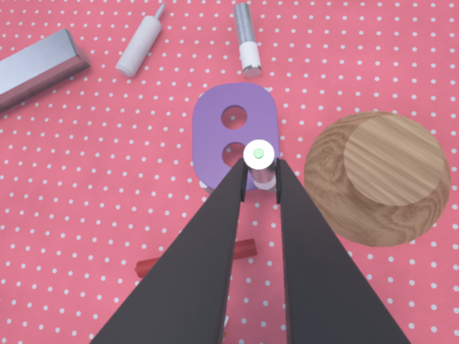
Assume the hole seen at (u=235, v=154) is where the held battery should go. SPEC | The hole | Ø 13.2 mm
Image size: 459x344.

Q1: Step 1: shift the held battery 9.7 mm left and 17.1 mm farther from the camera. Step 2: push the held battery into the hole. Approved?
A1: Not yet. Swing the held battery's tail end 2° farther from the camera, pivoting on its leading end. Then make that move, and slide it straight in.

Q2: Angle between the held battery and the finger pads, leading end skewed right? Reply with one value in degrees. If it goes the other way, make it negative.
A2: +4

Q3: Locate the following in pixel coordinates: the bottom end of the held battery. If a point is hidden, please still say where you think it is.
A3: (264, 178)

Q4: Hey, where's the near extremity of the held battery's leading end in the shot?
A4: (268, 189)

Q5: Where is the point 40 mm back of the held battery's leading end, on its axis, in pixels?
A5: (259, 156)

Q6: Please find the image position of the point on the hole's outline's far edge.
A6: (231, 142)

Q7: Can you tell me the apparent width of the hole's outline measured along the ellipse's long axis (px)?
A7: 27 px

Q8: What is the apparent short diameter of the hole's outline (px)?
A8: 26 px

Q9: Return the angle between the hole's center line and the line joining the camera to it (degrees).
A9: 19°

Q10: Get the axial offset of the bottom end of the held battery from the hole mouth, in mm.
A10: 5.5 mm

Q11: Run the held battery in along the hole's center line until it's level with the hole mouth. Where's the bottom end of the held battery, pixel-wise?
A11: (265, 181)

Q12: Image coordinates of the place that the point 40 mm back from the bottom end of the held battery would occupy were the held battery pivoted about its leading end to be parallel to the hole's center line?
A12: (259, 151)
